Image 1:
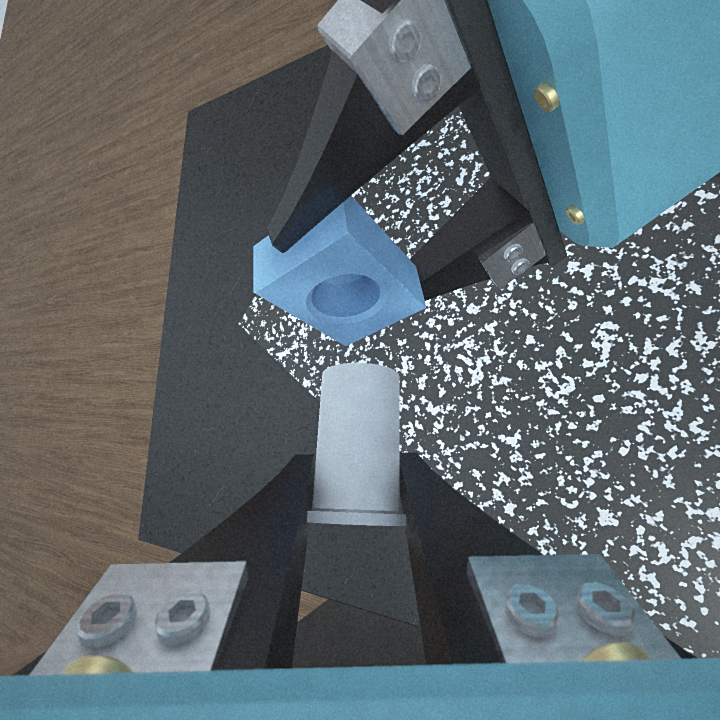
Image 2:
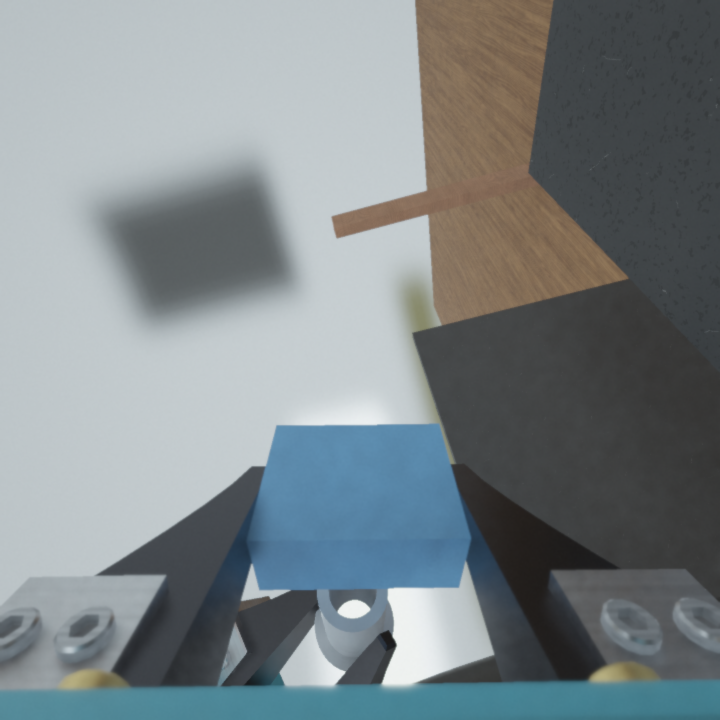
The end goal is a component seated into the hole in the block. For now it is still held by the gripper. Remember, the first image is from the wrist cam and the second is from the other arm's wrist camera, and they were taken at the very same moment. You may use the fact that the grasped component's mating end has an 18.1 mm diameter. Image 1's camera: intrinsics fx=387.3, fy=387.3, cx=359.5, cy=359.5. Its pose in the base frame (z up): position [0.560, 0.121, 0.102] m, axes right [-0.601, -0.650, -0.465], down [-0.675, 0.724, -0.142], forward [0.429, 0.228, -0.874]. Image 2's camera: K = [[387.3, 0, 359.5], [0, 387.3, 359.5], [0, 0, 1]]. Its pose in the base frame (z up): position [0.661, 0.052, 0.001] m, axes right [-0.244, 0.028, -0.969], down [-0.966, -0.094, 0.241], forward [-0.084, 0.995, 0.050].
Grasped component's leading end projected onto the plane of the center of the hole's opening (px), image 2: (351, 530)
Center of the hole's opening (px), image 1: (346, 301)
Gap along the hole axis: 24 mm
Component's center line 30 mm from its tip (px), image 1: (355, 513)
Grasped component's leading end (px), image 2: (352, 589)
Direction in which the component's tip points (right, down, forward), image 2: [0.00, -0.73, -0.68]

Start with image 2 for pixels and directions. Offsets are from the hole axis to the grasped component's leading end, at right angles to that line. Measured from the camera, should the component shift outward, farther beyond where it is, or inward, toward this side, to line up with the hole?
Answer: Outward

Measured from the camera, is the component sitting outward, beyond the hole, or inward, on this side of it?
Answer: Inward
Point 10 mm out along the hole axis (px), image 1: (351, 332)
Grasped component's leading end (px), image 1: (360, 376)
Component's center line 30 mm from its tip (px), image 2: (354, 621)

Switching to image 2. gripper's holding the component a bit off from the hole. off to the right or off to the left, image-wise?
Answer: to the left
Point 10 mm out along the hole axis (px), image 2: (359, 548)

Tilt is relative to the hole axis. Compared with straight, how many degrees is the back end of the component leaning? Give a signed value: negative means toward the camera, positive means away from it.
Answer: +11°
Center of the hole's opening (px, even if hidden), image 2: (359, 522)
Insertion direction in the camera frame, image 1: [-0.13, -0.87, 0.47]
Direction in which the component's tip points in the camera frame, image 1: [0.04, -0.93, 0.37]
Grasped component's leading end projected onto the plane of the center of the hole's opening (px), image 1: (349, 295)

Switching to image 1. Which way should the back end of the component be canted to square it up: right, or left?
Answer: It should be canted right.
